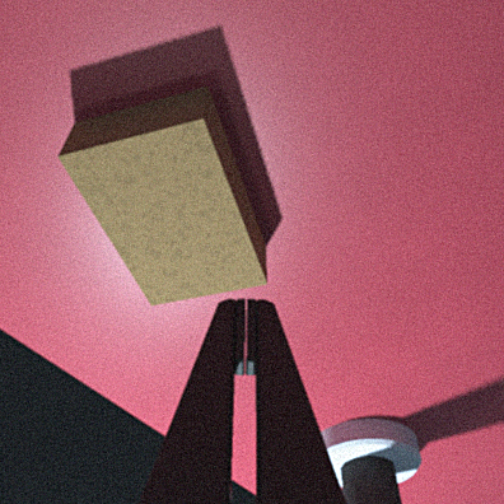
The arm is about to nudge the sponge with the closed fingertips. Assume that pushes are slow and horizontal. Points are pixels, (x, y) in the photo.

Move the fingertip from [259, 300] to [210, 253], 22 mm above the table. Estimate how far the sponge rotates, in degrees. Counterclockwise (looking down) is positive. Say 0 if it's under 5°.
0
